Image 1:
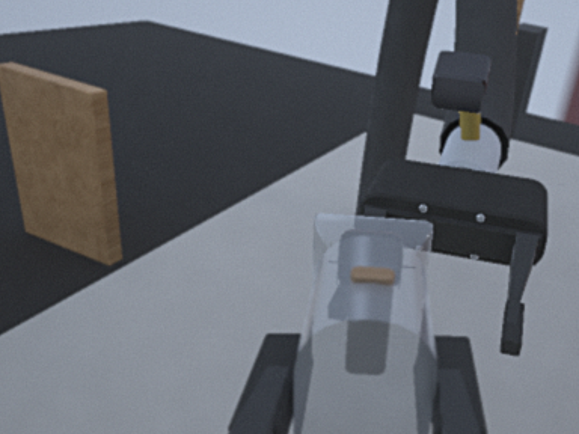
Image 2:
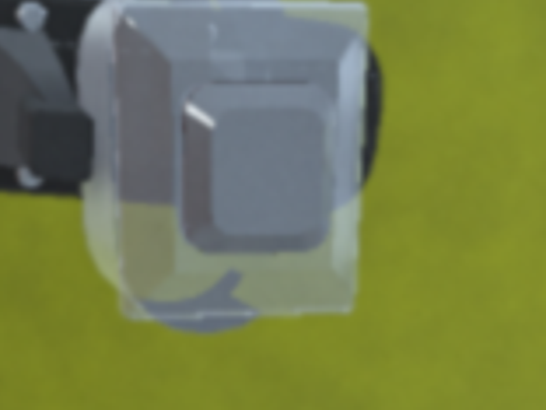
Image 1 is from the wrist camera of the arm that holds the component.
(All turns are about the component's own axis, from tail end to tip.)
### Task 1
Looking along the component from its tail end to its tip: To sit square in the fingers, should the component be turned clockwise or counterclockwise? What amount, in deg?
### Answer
counterclockwise, 5 deg
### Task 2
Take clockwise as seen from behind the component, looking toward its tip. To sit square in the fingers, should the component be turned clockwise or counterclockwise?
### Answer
counterclockwise
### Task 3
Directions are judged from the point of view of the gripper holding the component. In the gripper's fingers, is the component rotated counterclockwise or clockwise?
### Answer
clockwise
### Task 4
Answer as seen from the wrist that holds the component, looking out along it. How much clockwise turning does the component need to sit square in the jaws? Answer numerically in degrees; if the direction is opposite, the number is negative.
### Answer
-5
